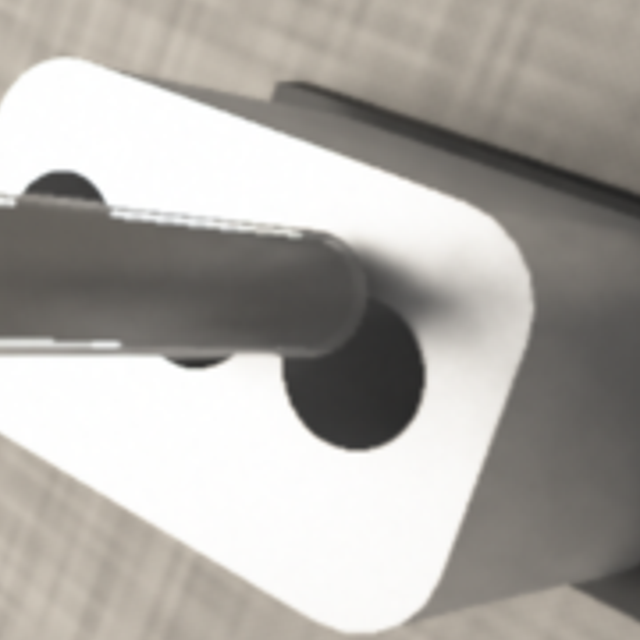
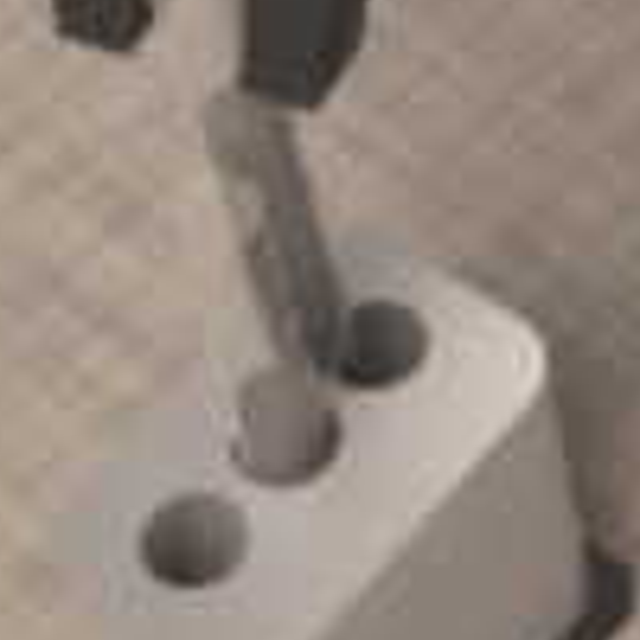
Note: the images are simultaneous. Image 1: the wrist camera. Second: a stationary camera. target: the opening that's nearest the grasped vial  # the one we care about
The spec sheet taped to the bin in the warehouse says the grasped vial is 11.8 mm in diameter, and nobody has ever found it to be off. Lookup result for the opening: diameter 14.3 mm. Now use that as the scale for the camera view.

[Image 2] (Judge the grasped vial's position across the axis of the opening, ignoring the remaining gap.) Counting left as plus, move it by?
-8 mm
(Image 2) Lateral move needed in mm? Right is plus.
8 mm
